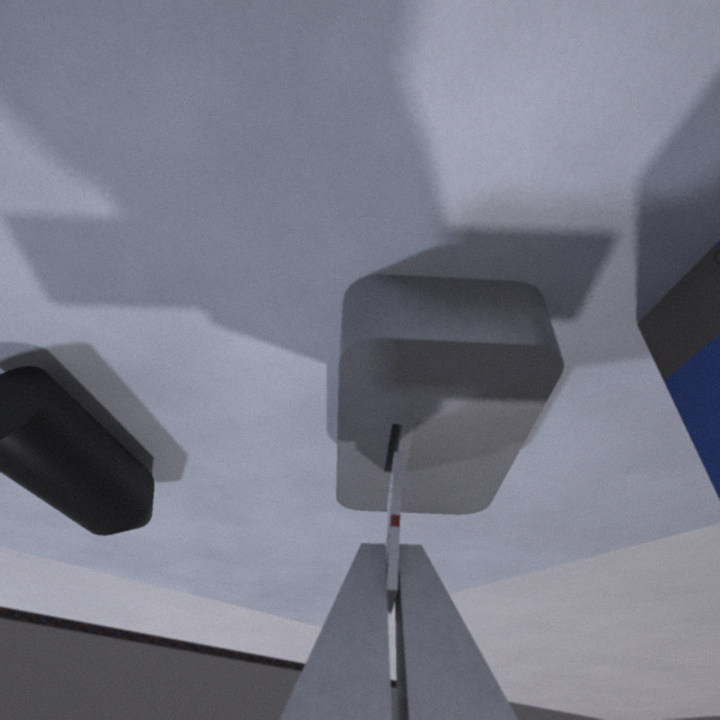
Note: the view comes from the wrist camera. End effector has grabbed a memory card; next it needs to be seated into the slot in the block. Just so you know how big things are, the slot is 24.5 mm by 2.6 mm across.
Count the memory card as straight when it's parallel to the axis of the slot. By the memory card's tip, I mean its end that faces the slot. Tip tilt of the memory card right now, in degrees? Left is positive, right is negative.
-3.8°
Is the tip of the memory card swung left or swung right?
It's swung right.
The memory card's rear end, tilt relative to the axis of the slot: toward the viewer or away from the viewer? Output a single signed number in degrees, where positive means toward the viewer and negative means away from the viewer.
0.5
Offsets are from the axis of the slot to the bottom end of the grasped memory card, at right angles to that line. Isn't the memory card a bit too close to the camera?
No
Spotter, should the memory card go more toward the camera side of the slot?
Yes
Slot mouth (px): (392, 450)
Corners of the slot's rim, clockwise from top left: (392, 424), (402, 424), (393, 472), (384, 472)
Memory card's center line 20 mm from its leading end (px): (391, 552)
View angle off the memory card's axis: 61.6 degrees
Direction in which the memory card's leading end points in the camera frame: [0.09, -0.75, 0.65]
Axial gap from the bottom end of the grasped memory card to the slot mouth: 7 mm
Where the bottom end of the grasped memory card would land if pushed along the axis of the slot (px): (394, 453)
